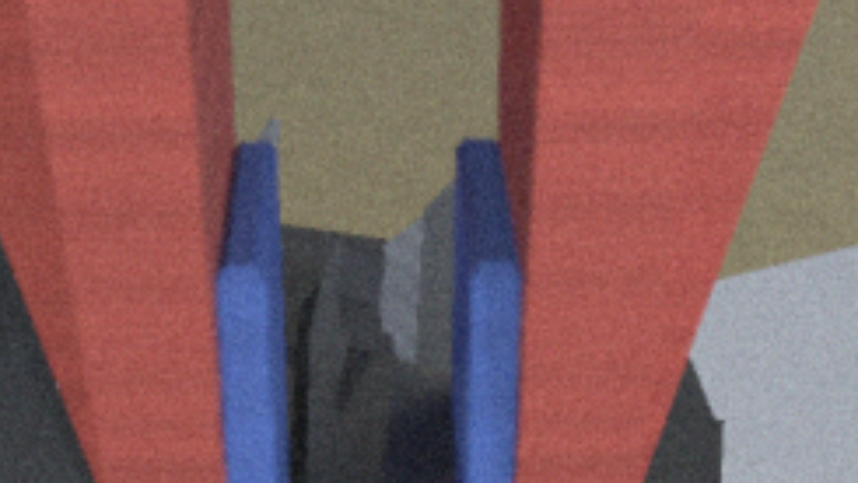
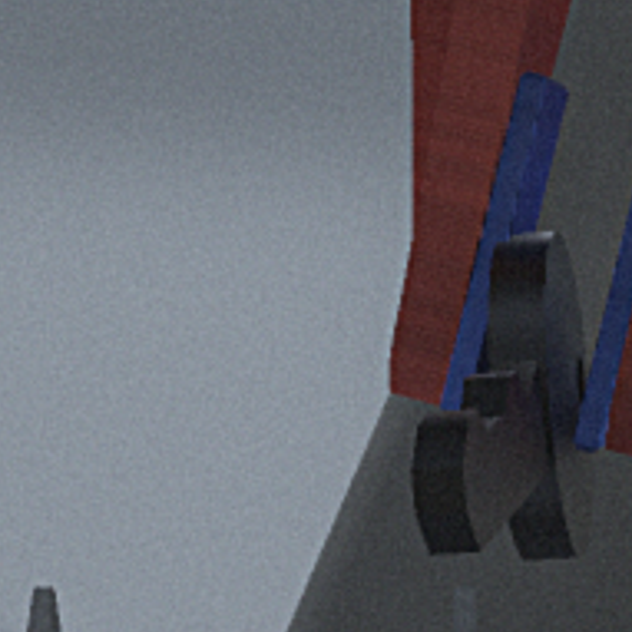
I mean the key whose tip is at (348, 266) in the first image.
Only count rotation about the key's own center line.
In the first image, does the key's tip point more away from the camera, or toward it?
away

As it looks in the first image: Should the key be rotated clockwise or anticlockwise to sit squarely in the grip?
anticlockwise

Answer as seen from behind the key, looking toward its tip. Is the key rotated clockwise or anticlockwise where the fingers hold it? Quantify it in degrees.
19 degrees clockwise

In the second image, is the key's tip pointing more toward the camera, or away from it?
toward

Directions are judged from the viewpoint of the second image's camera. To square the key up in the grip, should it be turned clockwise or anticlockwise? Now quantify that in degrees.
19 degrees clockwise

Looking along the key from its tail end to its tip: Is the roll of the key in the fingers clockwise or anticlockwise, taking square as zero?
clockwise
